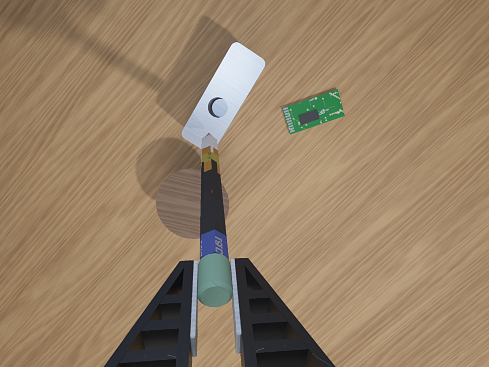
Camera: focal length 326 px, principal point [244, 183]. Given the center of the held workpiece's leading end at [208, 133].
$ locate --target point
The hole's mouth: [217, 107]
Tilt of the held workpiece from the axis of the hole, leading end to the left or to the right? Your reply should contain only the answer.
left
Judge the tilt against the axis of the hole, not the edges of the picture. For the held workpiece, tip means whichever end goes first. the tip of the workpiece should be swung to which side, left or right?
right
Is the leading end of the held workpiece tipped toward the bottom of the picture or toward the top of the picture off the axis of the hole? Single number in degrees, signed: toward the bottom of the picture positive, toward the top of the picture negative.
-16
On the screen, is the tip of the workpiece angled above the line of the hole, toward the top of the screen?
Yes
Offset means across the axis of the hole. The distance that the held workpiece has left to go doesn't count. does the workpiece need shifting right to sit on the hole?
yes
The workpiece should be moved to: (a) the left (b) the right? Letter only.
b
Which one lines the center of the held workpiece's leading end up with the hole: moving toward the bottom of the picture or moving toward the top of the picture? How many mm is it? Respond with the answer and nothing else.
up, 16.6 mm
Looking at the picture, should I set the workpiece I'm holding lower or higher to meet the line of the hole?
higher
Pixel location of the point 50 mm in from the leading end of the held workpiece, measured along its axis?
[210, 166]
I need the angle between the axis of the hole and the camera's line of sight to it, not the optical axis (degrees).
4°
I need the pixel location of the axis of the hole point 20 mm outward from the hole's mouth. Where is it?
[215, 107]
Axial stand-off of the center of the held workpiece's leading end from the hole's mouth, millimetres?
Can't tell exactly when looking along the axis: about 0 to 19 mm. A side view would help.
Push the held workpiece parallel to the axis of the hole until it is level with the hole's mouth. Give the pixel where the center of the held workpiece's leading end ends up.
[209, 132]
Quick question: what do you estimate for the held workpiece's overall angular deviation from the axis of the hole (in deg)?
17°
